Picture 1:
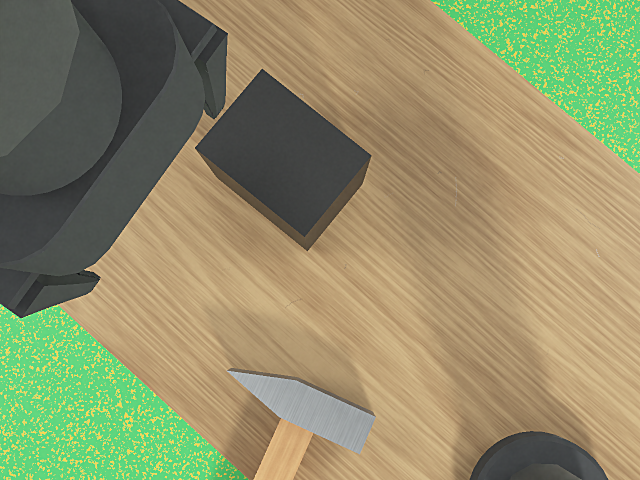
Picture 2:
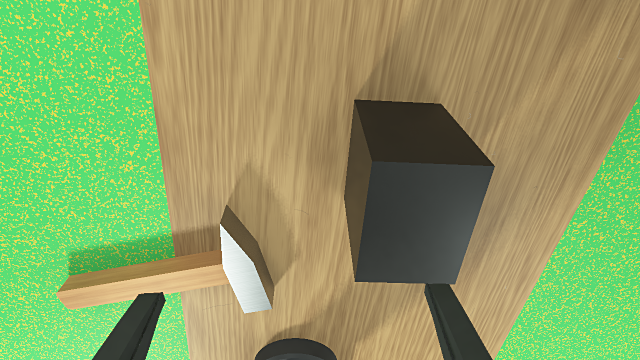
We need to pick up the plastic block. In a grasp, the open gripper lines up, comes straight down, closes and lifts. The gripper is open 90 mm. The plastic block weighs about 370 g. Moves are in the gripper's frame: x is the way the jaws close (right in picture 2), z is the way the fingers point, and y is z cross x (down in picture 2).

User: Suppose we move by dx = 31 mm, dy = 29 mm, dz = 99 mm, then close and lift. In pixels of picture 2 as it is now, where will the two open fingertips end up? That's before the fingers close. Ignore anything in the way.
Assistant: [282, 200] and [428, 195]

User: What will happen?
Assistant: A finger hits the plastic block on the way in.

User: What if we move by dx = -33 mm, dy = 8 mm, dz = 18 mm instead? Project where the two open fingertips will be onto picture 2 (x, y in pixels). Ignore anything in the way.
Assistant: [101, 278] and [327, 270]

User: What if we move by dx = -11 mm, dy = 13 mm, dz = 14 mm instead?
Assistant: [156, 291] and [383, 284]
